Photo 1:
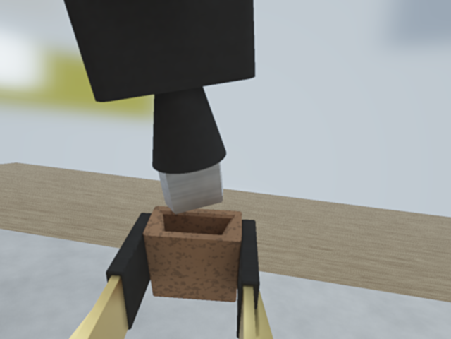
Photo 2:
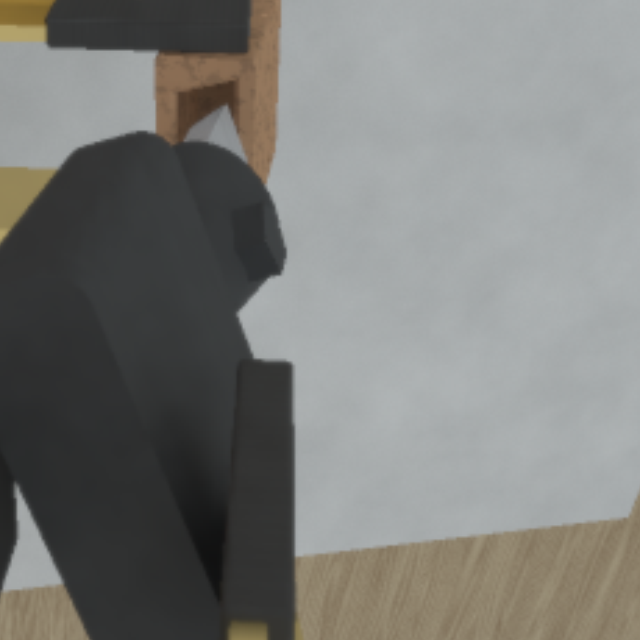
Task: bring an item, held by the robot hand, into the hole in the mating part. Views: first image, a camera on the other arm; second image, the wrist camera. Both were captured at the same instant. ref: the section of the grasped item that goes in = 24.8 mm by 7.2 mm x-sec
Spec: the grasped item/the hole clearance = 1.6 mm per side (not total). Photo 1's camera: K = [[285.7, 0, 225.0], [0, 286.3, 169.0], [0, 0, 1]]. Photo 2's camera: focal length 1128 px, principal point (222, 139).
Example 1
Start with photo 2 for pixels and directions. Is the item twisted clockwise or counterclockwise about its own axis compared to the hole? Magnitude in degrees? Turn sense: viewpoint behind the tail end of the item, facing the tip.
counterclockwise, 21°
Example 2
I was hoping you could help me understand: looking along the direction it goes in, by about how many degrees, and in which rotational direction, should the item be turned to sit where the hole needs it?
21° clockwise
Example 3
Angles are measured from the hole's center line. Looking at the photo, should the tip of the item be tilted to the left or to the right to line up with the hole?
To the left.
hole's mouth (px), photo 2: (204, 153)
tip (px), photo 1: (197, 203)
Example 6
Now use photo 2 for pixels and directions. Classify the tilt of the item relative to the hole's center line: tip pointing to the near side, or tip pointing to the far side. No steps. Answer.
far side
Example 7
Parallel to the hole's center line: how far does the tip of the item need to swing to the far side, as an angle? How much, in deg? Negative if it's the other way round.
-6
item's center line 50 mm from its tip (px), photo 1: (177, 78)
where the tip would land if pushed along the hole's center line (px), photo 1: (197, 213)
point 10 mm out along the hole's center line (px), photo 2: (193, 180)
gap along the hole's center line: 5.3 mm
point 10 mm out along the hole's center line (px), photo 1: (194, 202)
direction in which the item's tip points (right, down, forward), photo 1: [0.08, 0.86, 0.51]
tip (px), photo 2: (230, 171)
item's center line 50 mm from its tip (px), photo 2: (171, 312)
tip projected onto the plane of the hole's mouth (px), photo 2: (235, 156)
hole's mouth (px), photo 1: (195, 222)
